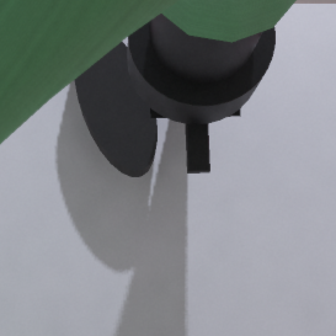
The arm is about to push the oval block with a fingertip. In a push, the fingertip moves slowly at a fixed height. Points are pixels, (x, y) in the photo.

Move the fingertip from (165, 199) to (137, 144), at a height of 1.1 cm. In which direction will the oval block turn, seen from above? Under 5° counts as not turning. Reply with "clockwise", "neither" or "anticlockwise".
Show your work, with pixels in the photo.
In the photo, it goes mostly up.
The center of mass is at (114, 100).
The push's line passes through the center of mass.
Pushing up, through the center of mass, slides it with almost no turn.
Answer: neither
